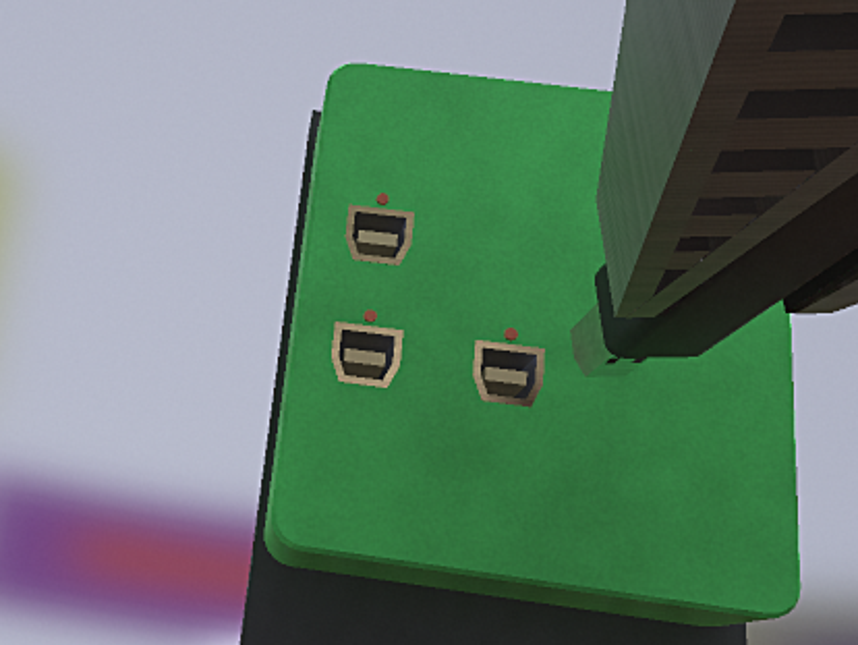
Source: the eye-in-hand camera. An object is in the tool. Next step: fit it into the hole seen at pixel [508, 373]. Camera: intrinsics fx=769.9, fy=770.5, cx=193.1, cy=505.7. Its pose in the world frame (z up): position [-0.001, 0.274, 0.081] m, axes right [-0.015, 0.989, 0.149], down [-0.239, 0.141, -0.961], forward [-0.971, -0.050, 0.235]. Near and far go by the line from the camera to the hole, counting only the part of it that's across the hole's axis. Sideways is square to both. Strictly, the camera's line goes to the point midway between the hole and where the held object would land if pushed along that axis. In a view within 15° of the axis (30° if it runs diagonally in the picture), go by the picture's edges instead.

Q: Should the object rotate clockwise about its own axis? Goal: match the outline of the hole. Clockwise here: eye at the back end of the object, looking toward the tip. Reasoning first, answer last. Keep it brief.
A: Across its tip, its midline runs from (597, 330) to (604, 377)
Matched to the hole, that would run from (601, 330) to (600, 377)
So it's rolled about 10° counterclockwise
Final answer: yes
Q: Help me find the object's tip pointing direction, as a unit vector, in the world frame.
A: [-1.00, 0.00, 0.00]
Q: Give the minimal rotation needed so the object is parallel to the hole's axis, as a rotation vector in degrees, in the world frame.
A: [0, 0, 0]
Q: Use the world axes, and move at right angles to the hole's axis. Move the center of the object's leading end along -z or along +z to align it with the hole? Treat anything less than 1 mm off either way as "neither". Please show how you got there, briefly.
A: Move toward the bottom of the picture ≈ -7.2 mm, along [0.00, 0.78, -0.62]
Move to the far side ≈ -5.6 mm, along [0.00, 0.62, 0.78]
z: -7.2 × -0.62 + -5.6 × 0.78 = 0.1 mm
Final answer: neither
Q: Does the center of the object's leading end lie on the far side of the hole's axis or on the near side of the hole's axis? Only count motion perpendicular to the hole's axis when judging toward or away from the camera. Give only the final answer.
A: far side
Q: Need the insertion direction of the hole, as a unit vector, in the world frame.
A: [-1.00, 0.00, 0.00]
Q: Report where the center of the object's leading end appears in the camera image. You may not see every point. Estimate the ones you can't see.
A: (600, 353)
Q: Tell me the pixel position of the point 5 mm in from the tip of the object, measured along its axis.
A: (619, 337)
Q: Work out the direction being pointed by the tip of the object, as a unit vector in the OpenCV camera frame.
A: [0.01, 0.24, 0.97]
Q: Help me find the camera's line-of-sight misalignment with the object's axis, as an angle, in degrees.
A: 36°
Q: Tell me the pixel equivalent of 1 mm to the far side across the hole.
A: 5.9
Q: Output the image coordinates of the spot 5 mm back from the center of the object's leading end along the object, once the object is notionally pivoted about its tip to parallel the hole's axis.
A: (619, 337)
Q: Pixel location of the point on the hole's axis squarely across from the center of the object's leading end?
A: (535, 344)
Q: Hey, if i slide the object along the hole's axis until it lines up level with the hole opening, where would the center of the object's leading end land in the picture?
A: (567, 382)
